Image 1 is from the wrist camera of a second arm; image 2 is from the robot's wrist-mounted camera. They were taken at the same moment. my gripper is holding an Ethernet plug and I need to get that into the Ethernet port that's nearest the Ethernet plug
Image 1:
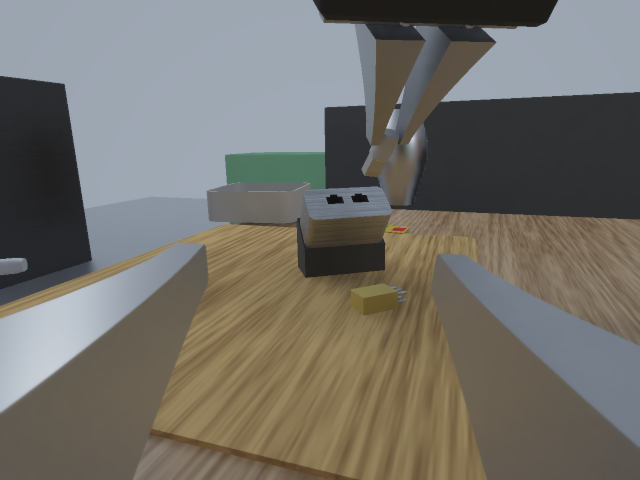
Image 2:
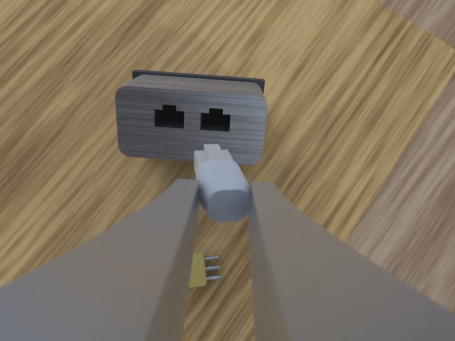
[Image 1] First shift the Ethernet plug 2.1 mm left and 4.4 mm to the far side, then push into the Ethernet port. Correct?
Not yet. Swing the Ethernet plug's back end 10 deg left and 6 deg to the near side, pivoting on its leading end. Then make that move, and push it straight in.
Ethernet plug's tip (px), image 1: [370, 173]
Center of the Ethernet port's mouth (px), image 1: [359, 198]
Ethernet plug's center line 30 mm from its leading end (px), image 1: [388, 137]
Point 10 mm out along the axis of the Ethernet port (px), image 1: [362, 188]
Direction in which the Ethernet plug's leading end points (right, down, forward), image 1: [-0.31, 0.66, 0.69]
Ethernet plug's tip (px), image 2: [210, 158]
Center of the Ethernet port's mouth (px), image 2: [215, 122]
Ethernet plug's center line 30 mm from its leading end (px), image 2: [226, 200]
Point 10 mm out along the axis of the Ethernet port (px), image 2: [214, 129]
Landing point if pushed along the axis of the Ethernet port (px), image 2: [214, 133]
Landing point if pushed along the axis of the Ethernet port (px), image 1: [361, 203]
